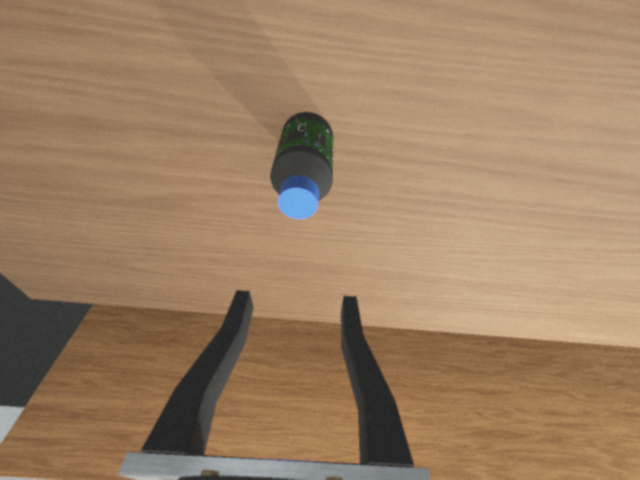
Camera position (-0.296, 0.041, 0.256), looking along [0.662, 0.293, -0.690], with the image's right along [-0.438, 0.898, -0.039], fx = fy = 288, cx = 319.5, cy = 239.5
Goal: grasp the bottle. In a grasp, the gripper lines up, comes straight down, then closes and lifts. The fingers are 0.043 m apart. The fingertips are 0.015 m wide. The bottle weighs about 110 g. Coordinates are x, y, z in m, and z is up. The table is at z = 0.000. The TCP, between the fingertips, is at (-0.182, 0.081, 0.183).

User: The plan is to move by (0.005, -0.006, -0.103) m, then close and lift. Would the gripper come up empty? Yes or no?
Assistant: No
